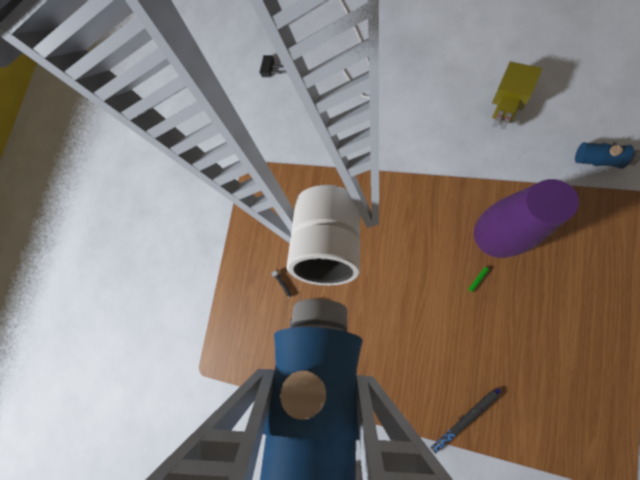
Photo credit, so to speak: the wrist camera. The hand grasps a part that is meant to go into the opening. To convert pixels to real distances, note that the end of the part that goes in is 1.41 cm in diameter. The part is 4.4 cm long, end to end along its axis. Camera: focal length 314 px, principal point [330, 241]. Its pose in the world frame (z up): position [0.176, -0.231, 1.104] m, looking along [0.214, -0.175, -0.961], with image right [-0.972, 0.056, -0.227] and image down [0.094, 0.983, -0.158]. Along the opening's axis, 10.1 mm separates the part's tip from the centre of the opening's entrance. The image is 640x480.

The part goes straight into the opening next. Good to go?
Yes. It's lined up and straight, so slide it straight in.
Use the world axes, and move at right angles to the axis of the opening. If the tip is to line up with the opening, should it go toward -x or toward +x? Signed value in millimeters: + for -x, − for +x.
0
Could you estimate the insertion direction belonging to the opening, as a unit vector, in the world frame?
[-0.03, -0.94, -0.35]
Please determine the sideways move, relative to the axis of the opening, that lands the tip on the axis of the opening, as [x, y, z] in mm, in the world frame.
[0.0, 0.0, 0.0]
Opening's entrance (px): [323, 271]
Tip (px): [320, 307]
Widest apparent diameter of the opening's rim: 55 px
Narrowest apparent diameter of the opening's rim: 23 px
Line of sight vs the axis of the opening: 66°
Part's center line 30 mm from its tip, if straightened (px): [310, 445]
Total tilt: 0°
